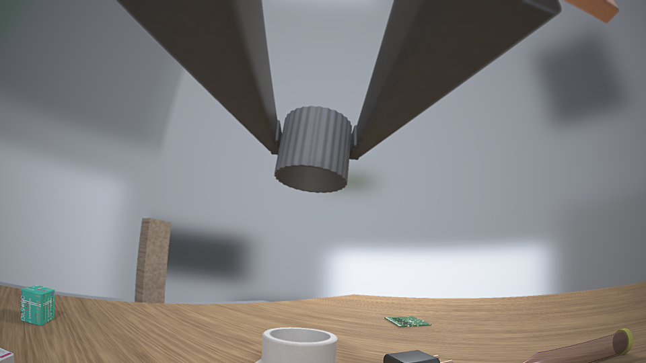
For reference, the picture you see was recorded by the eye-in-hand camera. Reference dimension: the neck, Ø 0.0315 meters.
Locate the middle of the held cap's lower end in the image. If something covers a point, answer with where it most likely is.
[310, 180]
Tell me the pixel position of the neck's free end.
[300, 334]
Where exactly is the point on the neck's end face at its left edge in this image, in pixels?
[264, 332]
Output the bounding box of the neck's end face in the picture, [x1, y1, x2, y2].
[264, 327, 335, 343]
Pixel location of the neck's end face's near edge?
[299, 343]
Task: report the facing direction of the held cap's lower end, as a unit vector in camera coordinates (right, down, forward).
[-0.11, 0.93, -0.36]
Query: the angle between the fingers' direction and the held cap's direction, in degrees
95°
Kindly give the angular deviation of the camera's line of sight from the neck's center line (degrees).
77°
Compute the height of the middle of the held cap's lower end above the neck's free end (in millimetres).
71.1 mm
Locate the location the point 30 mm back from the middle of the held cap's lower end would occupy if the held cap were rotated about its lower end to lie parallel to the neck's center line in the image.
[314, 124]
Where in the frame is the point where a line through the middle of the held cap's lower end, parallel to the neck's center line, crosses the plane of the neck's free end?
[302, 329]
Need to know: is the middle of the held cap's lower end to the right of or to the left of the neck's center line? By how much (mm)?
Right, 0.7 mm
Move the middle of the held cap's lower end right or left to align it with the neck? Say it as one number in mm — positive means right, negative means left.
-0.7
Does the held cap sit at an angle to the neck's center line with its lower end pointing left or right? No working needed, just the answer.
Left
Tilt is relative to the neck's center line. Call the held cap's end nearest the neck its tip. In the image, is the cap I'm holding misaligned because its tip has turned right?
No
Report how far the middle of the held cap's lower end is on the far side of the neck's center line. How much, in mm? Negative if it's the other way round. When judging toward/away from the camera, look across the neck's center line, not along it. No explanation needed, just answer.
12.4
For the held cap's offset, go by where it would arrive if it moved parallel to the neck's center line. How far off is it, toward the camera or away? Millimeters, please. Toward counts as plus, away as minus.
-12.4 mm
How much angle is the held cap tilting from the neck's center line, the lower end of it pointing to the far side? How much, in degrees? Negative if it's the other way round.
-5
